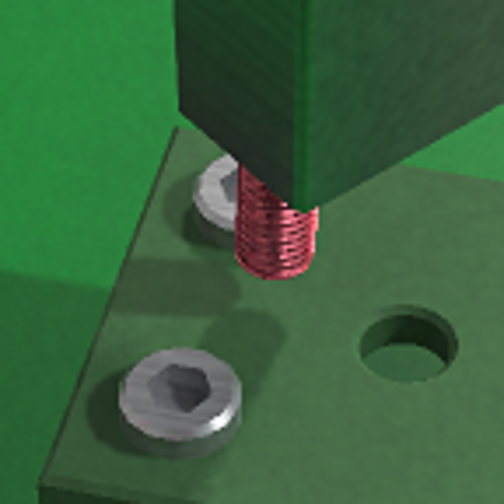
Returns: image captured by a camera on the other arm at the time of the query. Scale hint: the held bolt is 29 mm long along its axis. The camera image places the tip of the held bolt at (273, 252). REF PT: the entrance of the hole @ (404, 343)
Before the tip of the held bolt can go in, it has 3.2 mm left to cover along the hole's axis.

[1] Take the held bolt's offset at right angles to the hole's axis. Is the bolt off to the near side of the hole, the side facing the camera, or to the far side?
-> far

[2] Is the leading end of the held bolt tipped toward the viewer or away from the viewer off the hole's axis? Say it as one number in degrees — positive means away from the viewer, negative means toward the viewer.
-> 3

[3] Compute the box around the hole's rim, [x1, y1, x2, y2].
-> [359, 310, 450, 377]

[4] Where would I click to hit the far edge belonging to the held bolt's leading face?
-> (274, 221)

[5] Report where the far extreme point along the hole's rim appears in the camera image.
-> (404, 310)

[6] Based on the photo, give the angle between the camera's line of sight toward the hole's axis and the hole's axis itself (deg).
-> 42 degrees

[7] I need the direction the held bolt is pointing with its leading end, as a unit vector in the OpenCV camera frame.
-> [-0.06, 0.66, 0.75]

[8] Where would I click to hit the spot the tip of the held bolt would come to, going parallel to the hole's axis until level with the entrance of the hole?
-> (273, 296)
